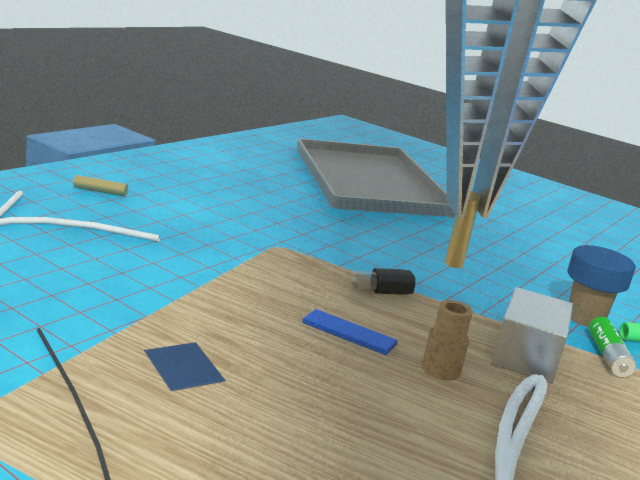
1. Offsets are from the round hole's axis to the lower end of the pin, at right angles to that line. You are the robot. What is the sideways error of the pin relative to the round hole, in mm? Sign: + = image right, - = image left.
-6 mm
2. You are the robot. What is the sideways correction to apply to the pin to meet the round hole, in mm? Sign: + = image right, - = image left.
+6 mm
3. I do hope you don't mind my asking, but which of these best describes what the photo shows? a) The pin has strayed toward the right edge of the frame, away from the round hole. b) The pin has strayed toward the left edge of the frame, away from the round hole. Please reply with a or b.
b
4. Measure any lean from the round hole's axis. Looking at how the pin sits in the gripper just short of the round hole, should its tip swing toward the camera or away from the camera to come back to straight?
Its tip should swing 11° toward the camera.
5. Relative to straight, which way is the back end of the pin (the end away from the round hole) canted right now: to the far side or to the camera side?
Camera side
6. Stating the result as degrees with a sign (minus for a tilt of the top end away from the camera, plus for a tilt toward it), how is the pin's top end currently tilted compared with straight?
+11°
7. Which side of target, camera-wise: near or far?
Near.
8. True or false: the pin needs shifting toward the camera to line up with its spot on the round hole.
False
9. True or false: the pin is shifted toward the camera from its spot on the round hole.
True
